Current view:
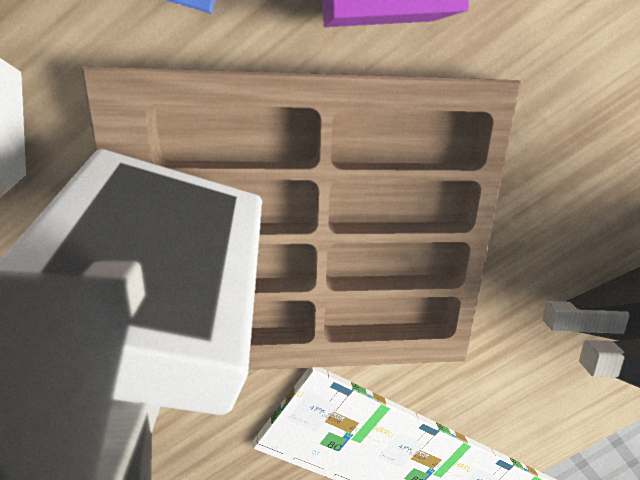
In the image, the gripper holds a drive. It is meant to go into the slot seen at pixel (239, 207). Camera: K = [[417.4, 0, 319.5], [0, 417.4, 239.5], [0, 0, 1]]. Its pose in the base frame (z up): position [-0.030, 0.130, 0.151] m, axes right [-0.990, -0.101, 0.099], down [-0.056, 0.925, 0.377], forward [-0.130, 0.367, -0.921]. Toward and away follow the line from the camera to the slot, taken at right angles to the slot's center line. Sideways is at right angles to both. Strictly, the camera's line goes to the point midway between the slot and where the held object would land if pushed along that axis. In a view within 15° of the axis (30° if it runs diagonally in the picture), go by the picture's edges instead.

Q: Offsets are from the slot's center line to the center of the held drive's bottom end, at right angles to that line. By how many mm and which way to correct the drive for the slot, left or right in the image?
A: 18.2 mm right
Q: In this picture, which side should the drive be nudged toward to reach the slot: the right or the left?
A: It should be nudged toward the right.
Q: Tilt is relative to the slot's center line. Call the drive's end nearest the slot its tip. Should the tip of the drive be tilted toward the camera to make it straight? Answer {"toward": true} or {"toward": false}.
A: {"toward": false}
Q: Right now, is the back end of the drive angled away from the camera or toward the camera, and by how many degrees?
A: Away from the camera, 12.5 degrees
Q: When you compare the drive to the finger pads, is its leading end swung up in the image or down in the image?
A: up
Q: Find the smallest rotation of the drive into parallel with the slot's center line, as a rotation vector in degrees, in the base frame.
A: [14, 0, 0]
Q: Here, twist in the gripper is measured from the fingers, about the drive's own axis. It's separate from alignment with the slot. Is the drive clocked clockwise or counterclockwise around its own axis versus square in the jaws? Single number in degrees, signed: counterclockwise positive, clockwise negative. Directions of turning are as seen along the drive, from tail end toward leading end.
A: -18.8
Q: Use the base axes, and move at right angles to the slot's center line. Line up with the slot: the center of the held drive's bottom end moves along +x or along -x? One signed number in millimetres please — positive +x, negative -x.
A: -18.1
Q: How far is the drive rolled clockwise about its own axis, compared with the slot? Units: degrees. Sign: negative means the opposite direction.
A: 18.7
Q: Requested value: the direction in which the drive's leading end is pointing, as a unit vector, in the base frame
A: [0.00, -0.24, -0.97]
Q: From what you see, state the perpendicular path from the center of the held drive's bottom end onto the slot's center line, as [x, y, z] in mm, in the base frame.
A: [-18.1, 4.2, 0.0]
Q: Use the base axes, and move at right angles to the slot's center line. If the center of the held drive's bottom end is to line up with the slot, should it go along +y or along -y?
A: +y
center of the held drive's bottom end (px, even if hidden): [179, 194]
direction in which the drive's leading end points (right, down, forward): [-0.07, -0.58, 0.81]
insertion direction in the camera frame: [-0.10, -0.38, 0.92]
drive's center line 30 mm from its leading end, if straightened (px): [152, 228]
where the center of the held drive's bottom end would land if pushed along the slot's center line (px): [181, 191]
